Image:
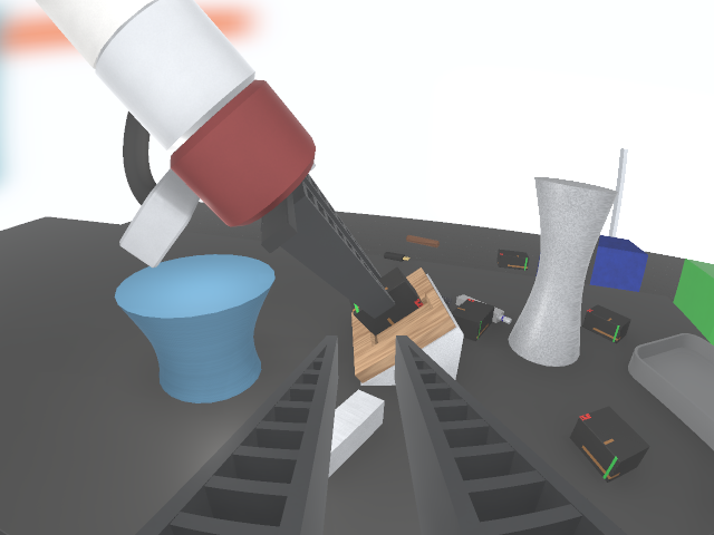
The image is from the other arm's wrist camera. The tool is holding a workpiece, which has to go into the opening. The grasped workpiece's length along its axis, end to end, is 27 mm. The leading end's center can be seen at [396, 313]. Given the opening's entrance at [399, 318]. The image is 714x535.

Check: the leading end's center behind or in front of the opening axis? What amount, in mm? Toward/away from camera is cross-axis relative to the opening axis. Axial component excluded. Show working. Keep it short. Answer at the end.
Leading end at [396, 313], opening at [399, 318]
Gap along the axis ≈ 5.2 mm
Pushed straight in, it lands at [400, 318]
Its miss has a component of 0.1 px toward the viewer
Scale that way ≈ 0.67 px/mm
Offset = 0.1 / 0.67 = 0.1 mm
=> In front, 0.1 mm
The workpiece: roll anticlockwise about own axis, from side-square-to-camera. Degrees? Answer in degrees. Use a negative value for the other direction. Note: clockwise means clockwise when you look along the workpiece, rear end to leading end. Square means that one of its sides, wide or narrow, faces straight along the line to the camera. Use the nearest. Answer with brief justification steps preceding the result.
Across its leading end, its midline runs from [372, 328] to [419, 297]
Square to the camera, that would run from [374, 332] to [417, 294]
So it's rolled about 13° clockwise
=> -13
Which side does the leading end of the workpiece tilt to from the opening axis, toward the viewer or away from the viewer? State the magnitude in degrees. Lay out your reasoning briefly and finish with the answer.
If it were straight, the workpiece would be seen about 63° from end-on
It's seen about 48° from end-on
Its rear end leans 63 - 48 = 15° toward the viewer, so its leading end points away from the viewer
=> Away, 15°
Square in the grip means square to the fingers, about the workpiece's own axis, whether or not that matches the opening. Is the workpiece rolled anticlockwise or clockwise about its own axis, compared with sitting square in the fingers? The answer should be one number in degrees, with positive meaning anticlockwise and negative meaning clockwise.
-1
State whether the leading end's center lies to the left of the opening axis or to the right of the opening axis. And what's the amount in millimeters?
Right, 0.3 mm
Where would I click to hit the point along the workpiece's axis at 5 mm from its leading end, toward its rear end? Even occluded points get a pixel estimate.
[392, 309]
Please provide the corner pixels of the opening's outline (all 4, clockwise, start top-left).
[371, 327], [423, 294], [430, 308], [374, 343]
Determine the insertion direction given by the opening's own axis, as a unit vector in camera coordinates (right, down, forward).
[0.57, 0.76, 0.30]
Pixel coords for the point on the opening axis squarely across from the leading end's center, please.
[395, 313]
